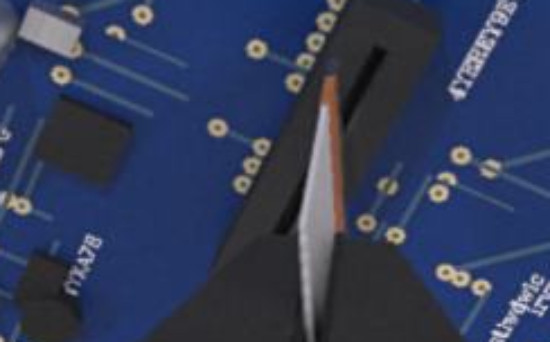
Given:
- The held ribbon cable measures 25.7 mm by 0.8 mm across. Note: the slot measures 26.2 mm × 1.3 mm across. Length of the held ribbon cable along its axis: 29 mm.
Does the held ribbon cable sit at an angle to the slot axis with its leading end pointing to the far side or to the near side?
far side
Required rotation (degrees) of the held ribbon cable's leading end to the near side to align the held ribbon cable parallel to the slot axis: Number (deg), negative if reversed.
4
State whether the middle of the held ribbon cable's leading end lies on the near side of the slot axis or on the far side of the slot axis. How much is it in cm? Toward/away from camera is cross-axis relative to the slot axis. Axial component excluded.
0.11 cm to the far side
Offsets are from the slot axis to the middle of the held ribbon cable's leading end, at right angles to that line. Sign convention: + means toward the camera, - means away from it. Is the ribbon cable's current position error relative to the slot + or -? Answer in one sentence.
The error is -.
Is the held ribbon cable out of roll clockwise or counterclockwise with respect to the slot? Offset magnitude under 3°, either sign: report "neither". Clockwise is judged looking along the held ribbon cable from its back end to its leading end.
counterclockwise
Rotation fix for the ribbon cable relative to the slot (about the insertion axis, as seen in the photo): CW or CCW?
CW
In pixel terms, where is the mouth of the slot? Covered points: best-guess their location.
[318, 165]
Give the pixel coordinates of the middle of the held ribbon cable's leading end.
[341, 189]
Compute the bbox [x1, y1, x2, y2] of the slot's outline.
[255, 47, 387, 274]
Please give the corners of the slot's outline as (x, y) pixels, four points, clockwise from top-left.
[374, 47], [387, 53], [267, 274], [255, 268]
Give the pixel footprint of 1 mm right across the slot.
11.0
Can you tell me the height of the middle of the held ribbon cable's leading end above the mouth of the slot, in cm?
0.16
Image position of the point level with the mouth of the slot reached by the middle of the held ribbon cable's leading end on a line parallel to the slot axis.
[342, 179]
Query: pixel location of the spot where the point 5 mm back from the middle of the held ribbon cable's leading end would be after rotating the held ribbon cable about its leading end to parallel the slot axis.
[337, 220]
